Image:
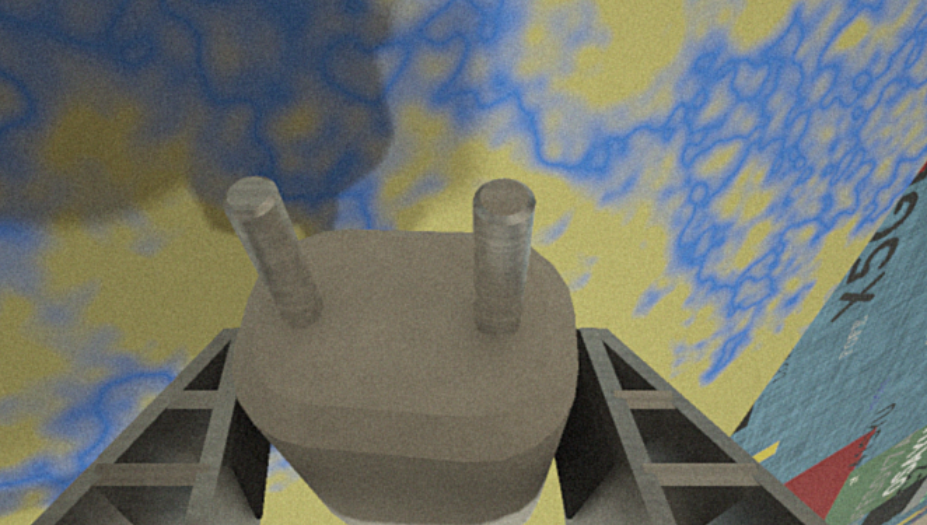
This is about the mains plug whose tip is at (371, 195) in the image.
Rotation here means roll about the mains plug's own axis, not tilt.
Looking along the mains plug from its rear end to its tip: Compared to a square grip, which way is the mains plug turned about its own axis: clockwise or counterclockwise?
counterclockwise

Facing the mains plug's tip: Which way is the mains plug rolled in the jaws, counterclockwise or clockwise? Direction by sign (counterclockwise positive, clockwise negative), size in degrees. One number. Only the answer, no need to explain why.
-8
